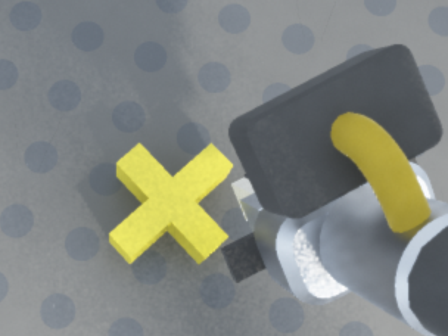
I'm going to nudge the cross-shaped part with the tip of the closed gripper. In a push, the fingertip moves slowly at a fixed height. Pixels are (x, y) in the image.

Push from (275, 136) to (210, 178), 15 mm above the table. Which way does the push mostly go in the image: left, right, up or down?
left

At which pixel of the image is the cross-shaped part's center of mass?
(169, 204)

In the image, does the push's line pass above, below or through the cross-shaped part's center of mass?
Through it

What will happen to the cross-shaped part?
It slides along with almost no turn.
